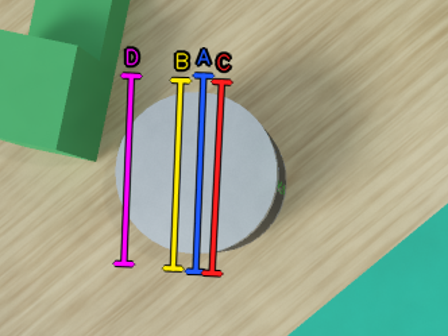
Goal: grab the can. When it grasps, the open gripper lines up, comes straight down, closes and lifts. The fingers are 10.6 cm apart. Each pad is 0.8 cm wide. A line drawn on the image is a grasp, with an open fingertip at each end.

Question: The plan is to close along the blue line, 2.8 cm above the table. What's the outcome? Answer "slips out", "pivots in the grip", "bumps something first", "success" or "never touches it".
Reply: success
